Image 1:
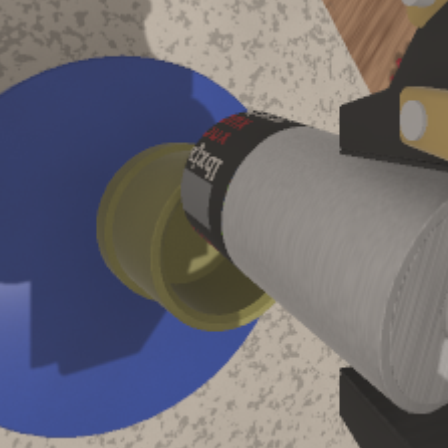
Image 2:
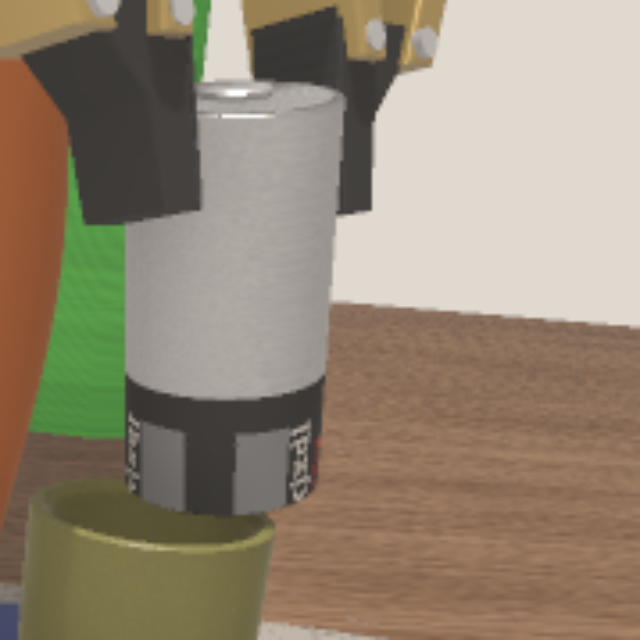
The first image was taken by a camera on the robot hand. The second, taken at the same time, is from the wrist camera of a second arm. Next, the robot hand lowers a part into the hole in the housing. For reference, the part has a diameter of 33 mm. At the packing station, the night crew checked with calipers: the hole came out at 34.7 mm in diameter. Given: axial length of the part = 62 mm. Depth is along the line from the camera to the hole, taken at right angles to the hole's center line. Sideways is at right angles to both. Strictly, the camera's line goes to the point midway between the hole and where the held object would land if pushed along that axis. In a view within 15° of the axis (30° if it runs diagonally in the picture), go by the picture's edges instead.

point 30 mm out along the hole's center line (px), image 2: [176, 326]
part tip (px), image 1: [246, 179]
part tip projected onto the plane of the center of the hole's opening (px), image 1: [239, 177]
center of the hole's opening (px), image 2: [152, 510]
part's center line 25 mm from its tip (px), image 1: [309, 213]
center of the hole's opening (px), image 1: [235, 243]
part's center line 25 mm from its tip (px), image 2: [225, 335]
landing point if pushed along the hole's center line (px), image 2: [217, 500]

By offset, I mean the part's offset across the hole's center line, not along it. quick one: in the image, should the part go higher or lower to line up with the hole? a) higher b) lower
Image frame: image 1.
b

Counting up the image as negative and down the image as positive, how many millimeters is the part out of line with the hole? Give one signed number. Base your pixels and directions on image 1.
-15 mm
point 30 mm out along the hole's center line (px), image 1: [311, 276]
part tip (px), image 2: [220, 480]

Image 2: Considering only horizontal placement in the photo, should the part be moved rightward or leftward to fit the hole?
It should be moved leftward.

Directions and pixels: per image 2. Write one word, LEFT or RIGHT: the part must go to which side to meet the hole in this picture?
LEFT

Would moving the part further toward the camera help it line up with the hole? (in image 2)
Yes

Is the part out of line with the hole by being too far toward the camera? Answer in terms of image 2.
No
